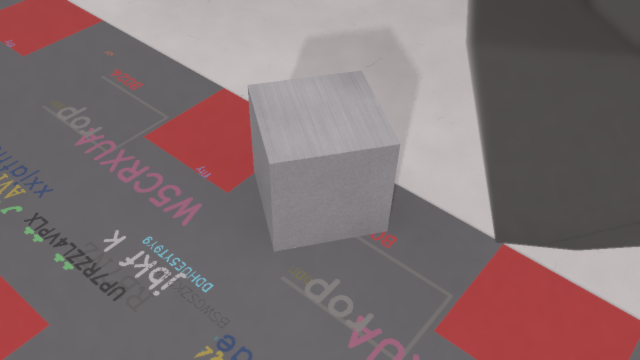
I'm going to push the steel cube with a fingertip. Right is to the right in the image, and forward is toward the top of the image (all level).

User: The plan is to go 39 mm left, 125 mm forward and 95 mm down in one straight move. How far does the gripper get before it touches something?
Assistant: About 108 mm
